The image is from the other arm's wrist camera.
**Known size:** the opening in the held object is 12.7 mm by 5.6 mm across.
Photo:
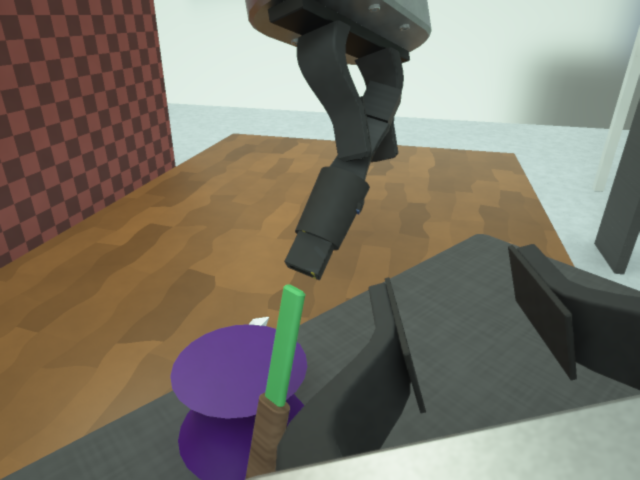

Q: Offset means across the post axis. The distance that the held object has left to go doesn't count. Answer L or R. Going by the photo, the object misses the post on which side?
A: R
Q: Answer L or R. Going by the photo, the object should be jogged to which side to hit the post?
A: L
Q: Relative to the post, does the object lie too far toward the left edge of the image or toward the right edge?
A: It lies too far toward the right edge.
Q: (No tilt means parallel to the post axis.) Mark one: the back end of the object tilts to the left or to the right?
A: right
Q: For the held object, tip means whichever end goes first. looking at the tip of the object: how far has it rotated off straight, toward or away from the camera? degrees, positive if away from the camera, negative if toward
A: -32°
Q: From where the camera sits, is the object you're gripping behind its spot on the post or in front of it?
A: Behind
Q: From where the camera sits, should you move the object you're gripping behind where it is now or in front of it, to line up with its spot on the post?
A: In front
